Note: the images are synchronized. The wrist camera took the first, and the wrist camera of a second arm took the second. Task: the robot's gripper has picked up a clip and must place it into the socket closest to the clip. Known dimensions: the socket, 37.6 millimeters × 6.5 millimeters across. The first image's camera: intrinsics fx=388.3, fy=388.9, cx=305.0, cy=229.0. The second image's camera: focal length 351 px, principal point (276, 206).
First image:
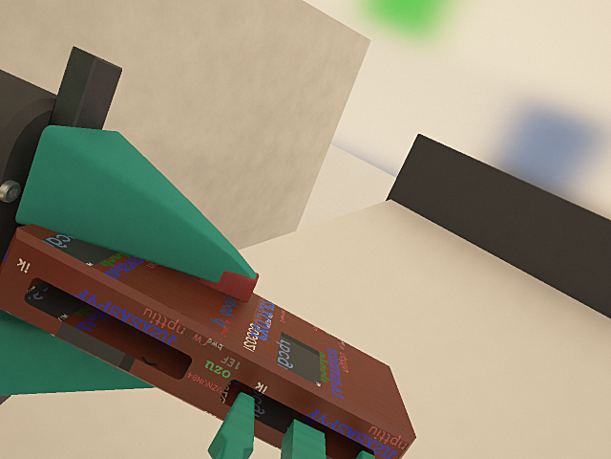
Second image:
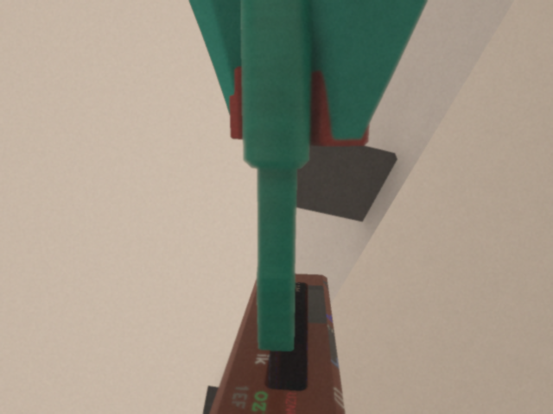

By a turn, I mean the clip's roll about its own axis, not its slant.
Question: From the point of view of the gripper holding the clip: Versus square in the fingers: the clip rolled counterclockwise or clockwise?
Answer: clockwise
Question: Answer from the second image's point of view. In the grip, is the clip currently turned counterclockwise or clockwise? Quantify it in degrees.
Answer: 28 degrees clockwise
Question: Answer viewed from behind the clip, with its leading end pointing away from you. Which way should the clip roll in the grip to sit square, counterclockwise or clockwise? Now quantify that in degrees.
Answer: 28 degrees counterclockwise
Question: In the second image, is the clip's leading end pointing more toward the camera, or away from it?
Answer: away
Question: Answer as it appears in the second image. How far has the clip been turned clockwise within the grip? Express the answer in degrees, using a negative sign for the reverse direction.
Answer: 28
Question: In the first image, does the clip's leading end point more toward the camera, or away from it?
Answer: away
